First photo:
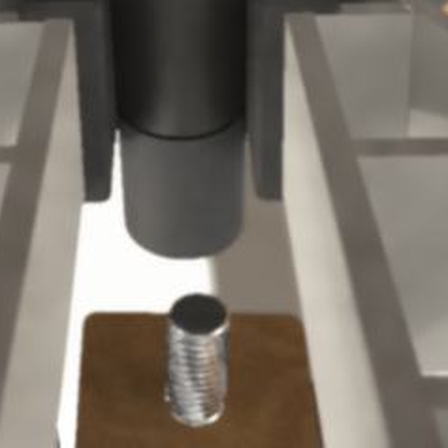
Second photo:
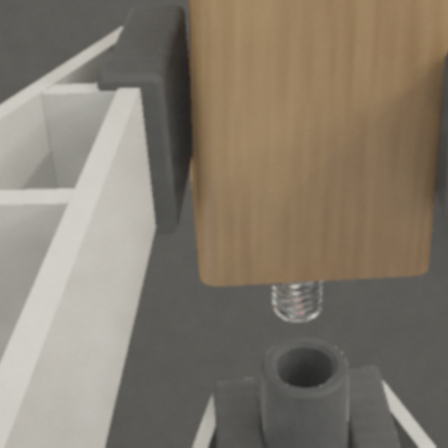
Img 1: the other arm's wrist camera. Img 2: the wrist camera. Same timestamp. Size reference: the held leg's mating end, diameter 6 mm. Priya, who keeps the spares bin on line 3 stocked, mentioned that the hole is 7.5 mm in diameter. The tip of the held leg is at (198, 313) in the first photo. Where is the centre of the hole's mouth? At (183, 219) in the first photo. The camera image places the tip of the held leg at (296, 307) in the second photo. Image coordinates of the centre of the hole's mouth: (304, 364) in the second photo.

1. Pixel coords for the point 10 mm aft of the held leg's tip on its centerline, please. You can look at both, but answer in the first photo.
(195, 383)
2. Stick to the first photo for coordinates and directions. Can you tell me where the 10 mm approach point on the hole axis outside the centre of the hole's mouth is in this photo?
(186, 296)
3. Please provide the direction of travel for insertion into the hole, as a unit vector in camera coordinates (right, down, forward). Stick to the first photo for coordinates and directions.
[-0.05, -0.84, -0.54]
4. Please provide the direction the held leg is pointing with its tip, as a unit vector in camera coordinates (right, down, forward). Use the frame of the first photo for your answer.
[-0.01, -0.85, -0.53]
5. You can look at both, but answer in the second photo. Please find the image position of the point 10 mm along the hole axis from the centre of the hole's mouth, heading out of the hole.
(304, 300)
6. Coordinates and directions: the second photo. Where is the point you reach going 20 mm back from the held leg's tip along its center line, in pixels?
(302, 163)
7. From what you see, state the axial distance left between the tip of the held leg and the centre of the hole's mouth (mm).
10.4
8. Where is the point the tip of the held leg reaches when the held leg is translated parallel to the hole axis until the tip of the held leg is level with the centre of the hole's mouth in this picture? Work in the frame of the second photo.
(297, 374)
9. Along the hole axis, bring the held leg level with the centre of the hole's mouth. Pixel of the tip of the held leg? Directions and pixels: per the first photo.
(197, 233)
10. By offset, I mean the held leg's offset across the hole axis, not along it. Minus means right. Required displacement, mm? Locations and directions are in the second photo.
-0.9 mm
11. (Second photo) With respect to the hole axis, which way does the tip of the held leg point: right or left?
Left
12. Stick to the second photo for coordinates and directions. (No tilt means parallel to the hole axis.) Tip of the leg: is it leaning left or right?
Left.
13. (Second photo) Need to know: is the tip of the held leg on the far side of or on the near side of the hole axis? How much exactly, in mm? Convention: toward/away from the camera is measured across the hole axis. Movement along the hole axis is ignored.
1.9 mm to the near side
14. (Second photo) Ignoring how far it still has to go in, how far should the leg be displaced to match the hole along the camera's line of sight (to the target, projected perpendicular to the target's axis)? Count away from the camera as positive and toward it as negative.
+1.9 mm
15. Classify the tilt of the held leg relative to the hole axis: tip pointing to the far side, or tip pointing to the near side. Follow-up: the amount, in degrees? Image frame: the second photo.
0.1° to the far side
